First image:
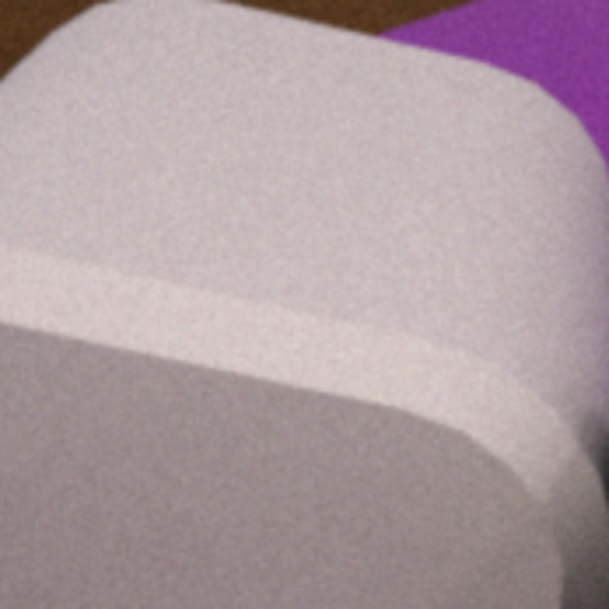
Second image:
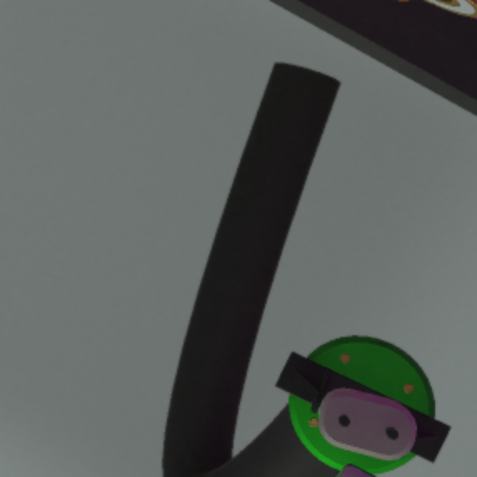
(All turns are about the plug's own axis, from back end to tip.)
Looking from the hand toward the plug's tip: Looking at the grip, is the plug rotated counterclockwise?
No
